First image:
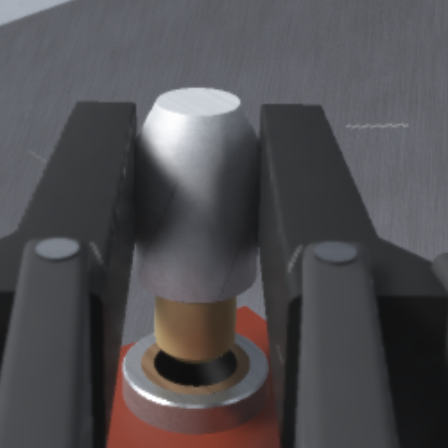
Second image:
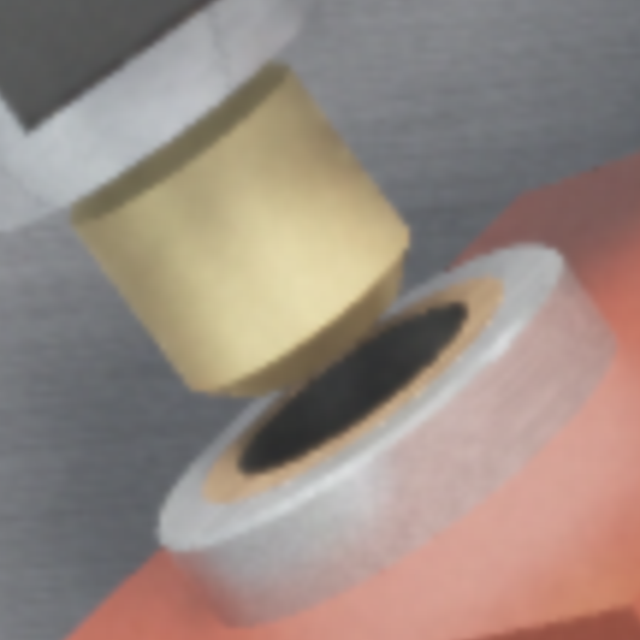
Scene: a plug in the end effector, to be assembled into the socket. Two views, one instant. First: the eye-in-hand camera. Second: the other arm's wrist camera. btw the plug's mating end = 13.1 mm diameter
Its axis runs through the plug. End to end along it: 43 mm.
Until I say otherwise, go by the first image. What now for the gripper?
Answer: It's lined up and straight, so slide it straight in.
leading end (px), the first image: (195, 347)
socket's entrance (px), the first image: (195, 362)
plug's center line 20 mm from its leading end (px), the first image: (196, 238)
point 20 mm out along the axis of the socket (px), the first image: (197, 254)
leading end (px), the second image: (321, 340)
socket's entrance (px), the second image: (353, 389)
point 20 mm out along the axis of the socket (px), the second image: (115, 61)
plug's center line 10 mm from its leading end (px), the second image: (203, 177)
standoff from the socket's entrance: 2.9 mm
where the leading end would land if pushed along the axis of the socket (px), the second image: (356, 387)
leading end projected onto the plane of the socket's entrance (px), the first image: (195, 363)
